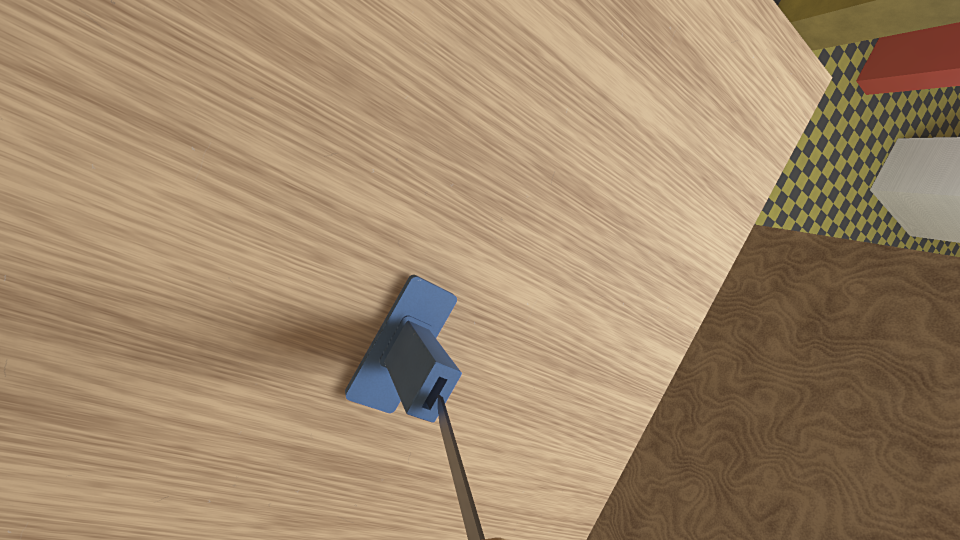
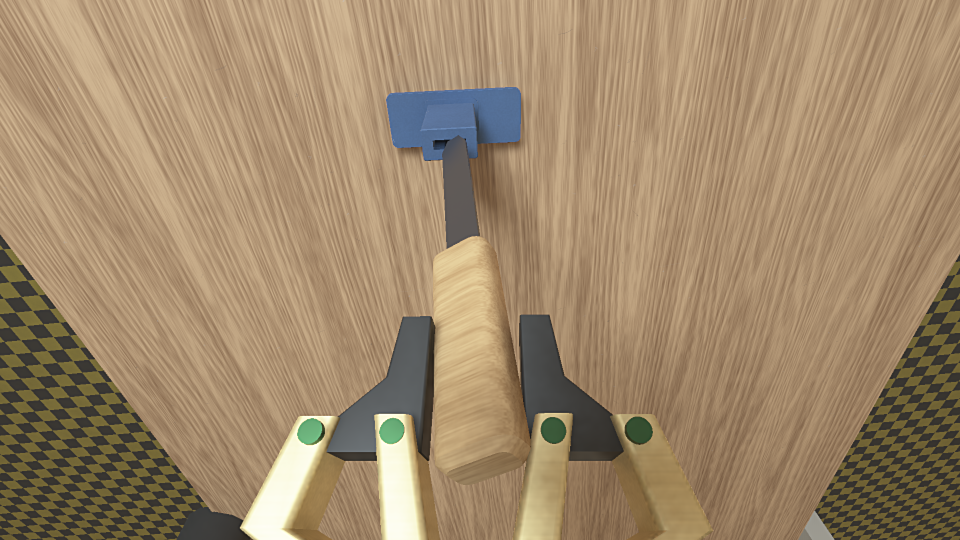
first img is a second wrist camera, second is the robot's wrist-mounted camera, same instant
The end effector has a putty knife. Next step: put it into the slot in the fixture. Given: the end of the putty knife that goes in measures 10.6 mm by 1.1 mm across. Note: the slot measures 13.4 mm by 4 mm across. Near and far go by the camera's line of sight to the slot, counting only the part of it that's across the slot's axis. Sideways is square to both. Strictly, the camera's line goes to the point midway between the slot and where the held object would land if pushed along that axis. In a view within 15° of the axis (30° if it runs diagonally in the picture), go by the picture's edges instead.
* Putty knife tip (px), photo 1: (438, 400)
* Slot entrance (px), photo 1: (434, 393)
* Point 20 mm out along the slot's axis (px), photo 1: (451, 422)
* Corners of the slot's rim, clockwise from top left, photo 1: (439, 376), (447, 379), (430, 410), (421, 407)
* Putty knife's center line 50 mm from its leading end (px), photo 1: (463, 491)
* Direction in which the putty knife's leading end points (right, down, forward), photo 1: [-0.23, -0.20, 0.95]
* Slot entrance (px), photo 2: (449, 144)
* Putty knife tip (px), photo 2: (453, 138)
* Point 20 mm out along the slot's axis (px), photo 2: (448, 160)
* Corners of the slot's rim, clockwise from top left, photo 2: (432, 140), (465, 138), (466, 148), (433, 150)
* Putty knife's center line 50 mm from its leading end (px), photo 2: (459, 208)
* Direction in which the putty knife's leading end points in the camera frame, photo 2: [-0.09, -0.65, 0.75]
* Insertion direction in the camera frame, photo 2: [-0.04, -0.53, 0.85]
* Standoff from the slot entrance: 0.8 mm
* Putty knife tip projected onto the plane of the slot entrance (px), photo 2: (453, 138)
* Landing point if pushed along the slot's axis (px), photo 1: (437, 399)
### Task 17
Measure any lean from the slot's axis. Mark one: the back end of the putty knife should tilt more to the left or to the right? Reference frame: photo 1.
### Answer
right
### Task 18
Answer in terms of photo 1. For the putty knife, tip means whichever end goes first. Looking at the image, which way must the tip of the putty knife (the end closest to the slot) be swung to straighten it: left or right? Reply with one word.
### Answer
left
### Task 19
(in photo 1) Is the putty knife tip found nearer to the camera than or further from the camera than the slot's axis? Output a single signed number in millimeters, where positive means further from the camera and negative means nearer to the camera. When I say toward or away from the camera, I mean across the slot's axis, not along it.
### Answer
2.9
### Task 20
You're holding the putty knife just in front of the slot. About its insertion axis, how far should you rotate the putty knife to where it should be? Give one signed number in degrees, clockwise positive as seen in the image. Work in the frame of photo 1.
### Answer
+29°
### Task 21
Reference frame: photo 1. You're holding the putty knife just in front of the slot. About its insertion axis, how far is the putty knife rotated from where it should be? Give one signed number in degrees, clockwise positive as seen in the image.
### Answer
-29°
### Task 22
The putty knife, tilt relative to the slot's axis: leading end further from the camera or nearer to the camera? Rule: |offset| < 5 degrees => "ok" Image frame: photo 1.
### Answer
Further
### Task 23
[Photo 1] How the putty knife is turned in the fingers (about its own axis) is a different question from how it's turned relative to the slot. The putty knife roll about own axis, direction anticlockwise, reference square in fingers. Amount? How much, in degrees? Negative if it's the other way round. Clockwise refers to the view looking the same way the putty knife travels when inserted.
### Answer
28
